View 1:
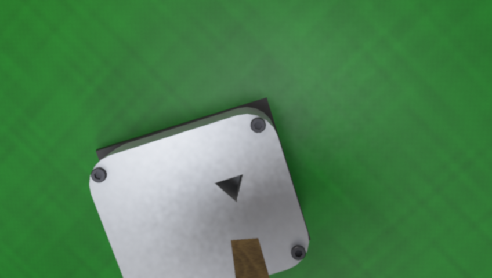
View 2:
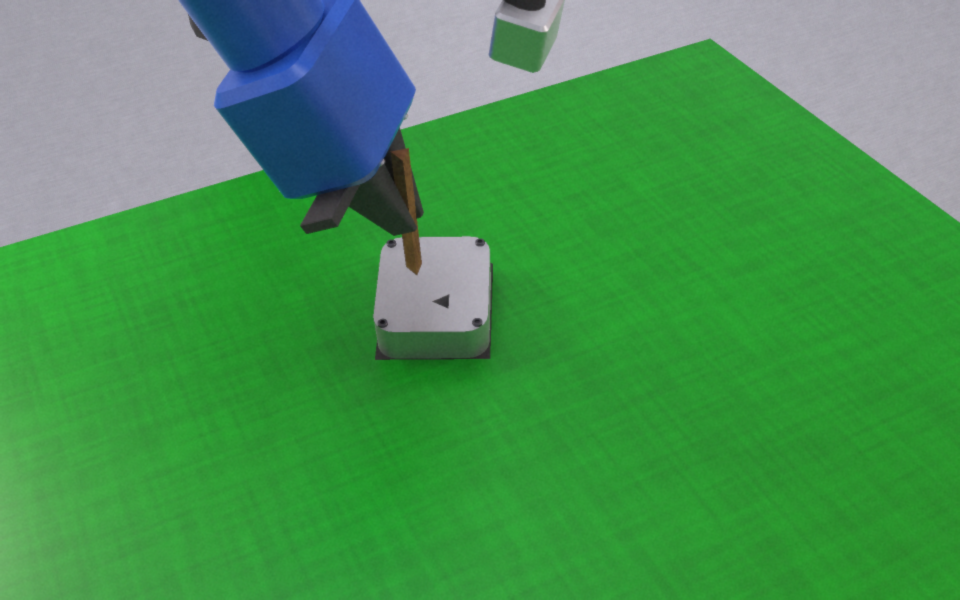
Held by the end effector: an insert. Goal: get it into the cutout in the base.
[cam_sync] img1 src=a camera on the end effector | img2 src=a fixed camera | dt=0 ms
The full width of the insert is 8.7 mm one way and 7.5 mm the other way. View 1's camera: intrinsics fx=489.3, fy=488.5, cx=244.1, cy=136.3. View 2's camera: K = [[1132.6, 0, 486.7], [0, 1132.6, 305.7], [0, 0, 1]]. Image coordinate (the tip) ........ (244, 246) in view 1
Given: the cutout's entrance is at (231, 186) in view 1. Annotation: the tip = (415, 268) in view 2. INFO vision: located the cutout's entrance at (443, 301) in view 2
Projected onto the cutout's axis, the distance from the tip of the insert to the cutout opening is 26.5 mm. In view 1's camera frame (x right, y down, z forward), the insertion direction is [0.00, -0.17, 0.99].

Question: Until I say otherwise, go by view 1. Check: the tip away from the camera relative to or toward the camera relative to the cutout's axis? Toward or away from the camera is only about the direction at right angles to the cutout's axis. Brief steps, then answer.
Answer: View 1: tip at (244, 246), cutout at (231, 186)
View 2: tip at (415, 268), cutout at (443, 301)
Let g be the gap along the axis, d the offset away from view 1's camera, and s the offset to the right in view 1
s ≈ 5.4 mm
In view 1 it looks 18.3 mm out along the axis: 0.27 g + 0.96 d - 0.05 s = 18.3
In view 2 it looks 18.3 mm out along the axis: 0.68 g + 0.33 d - 0.66 s = 18.3
Solving: g = 26.4 mm, d = 11.9 mm
Answer: Away
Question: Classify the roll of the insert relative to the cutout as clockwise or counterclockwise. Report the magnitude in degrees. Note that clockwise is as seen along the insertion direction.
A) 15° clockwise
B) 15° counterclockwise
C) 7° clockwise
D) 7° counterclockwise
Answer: A
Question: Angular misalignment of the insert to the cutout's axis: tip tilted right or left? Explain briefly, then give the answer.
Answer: Tip at (244, 246)
20 mm back along its center line: (250, 272)
If it were straight, that would be at (245, 275)
The difference has a component of 5.0 px right
At about 3.65 px/mm, that's 5.0 / 3.65 = 1.4 mm
Its back end leans asin(1.4 / 20) = 4° that way, so its tip points left
Answer: Left
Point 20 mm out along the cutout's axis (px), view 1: (229, 203)
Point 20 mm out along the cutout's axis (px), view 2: (440, 275)
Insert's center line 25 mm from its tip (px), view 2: (411, 237)
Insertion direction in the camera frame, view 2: [0.04, 0.67, 0.74]
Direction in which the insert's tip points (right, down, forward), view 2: [0.03, 0.61, 0.79]
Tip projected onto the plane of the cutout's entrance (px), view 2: (419, 302)
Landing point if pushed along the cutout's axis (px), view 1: (244, 218)
